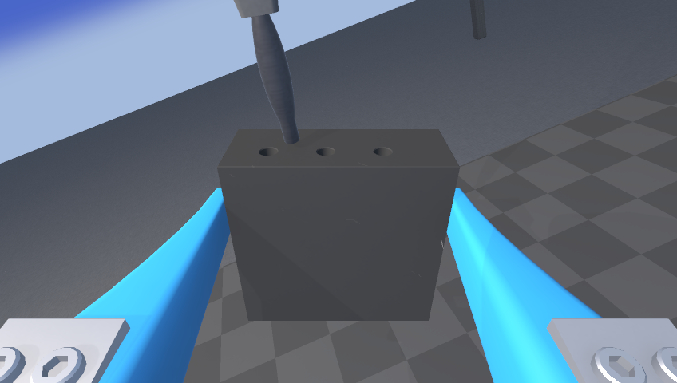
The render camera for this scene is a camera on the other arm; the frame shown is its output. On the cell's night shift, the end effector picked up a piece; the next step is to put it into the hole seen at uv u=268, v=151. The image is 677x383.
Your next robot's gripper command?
Tilt the piece's tail end 9° right and 4° away from the camera, pivoting on its tip. Move the piece 5.7 mm left and 0.5 mm towards the camera. Then slide it straight in.
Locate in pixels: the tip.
(292, 140)
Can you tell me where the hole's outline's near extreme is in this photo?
(268, 155)
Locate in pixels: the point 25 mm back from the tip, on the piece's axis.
(263, 27)
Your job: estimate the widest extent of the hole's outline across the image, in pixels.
18 px
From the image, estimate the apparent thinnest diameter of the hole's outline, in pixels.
8 px
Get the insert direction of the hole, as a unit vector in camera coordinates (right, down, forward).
[0.00, 0.84, 0.54]
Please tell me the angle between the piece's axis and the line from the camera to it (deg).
61°
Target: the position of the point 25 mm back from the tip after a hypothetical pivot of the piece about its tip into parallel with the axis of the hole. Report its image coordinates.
(283, 22)
